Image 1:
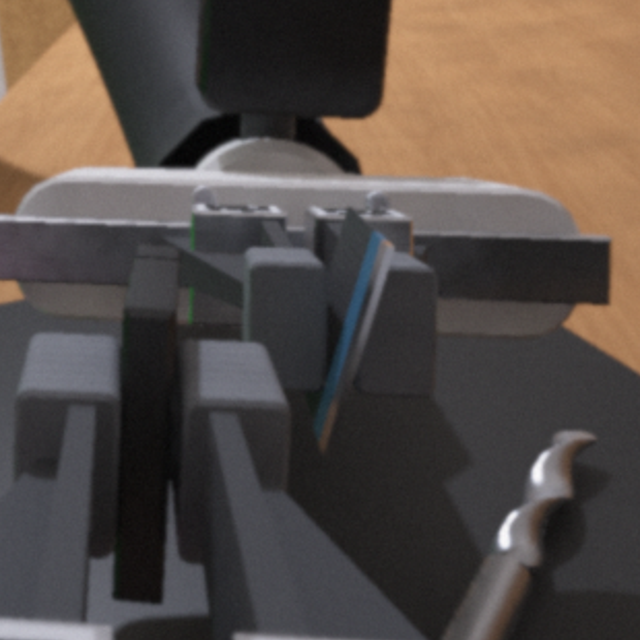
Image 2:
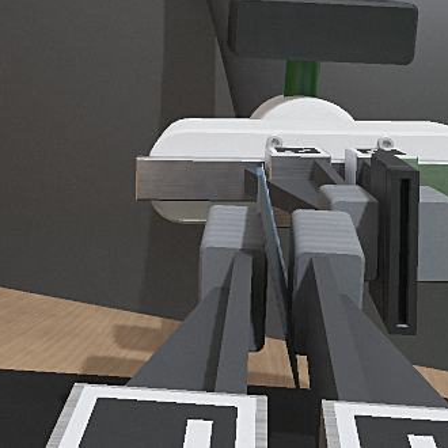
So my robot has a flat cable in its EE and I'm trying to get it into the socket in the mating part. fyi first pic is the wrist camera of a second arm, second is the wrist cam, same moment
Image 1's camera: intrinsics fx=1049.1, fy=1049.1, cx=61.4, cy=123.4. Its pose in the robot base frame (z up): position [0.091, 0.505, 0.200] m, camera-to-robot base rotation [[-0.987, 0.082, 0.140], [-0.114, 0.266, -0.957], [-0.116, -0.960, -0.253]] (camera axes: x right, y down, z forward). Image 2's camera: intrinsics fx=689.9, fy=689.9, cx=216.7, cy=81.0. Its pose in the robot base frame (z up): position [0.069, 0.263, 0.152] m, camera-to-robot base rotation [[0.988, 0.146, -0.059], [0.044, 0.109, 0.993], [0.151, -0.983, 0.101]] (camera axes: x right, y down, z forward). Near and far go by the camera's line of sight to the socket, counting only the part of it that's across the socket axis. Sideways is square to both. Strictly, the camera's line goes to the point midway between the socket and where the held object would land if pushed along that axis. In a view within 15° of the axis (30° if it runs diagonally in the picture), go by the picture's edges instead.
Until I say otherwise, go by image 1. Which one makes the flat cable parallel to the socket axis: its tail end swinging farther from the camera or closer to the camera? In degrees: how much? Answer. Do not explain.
closer, 4 deg
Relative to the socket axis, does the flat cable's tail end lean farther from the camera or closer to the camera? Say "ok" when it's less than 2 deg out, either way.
farther
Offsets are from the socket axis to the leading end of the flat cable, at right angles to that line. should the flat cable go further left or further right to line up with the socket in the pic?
further left
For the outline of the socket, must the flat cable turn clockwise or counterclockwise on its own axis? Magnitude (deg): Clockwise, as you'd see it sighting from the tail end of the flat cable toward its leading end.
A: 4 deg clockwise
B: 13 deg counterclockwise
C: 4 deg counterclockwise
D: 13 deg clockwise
D
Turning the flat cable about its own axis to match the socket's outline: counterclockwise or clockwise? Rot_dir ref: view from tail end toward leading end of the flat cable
clockwise
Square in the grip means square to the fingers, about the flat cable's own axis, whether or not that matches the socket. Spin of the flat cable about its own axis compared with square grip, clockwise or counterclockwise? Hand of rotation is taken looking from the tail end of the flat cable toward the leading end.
counterclockwise
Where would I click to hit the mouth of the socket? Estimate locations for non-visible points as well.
(153, 369)
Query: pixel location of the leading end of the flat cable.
(358, 352)
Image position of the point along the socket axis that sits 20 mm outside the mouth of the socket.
(159, 315)
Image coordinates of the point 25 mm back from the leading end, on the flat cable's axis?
(330, 302)
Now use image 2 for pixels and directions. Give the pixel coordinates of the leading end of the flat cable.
(274, 231)
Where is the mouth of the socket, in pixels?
(403, 252)
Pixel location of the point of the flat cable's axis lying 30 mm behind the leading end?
(278, 297)
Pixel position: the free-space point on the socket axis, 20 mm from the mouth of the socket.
(430, 287)
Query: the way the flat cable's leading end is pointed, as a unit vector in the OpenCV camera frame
[0.06, -0.09, 0.99]
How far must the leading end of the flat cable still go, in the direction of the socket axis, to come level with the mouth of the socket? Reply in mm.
1 mm
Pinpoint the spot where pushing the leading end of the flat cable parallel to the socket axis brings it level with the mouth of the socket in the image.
(274, 229)
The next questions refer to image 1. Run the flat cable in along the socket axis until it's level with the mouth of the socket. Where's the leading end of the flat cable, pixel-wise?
(359, 355)
